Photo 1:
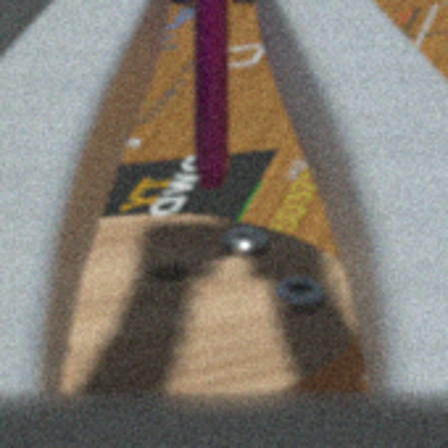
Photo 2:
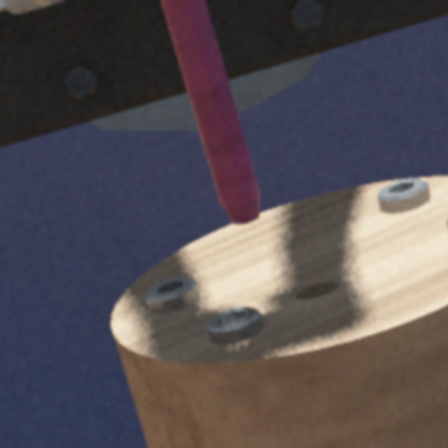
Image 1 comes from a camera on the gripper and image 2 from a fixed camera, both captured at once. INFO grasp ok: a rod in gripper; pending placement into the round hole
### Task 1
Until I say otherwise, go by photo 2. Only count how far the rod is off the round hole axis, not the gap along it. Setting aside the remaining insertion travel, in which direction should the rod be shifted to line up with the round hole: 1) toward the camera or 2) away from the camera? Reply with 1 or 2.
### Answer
2
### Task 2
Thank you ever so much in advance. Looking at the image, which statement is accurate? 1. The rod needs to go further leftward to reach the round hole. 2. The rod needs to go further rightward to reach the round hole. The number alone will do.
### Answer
2
